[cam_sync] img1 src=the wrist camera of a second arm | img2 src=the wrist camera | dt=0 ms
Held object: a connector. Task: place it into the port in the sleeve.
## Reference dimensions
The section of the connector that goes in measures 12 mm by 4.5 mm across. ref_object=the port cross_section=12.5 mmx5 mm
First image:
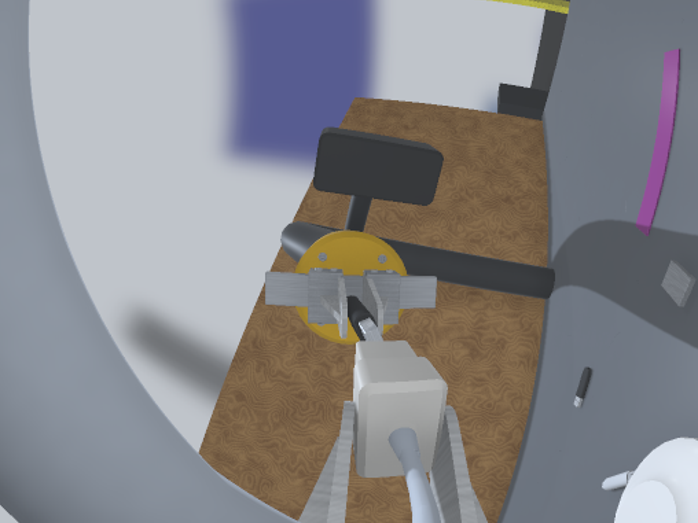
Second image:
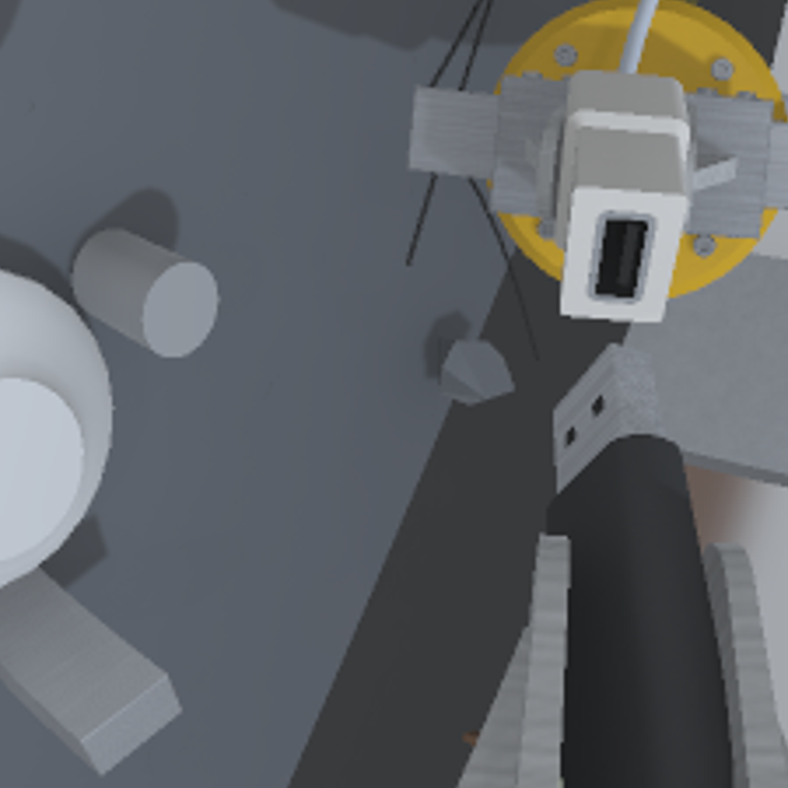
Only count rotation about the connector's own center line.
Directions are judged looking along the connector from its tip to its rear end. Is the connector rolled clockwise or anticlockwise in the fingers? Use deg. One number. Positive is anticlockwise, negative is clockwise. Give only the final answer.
24
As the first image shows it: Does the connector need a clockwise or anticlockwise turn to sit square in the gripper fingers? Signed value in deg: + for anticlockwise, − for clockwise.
-24
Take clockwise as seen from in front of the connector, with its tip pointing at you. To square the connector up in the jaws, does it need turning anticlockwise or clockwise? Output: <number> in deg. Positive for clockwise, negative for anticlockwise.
24
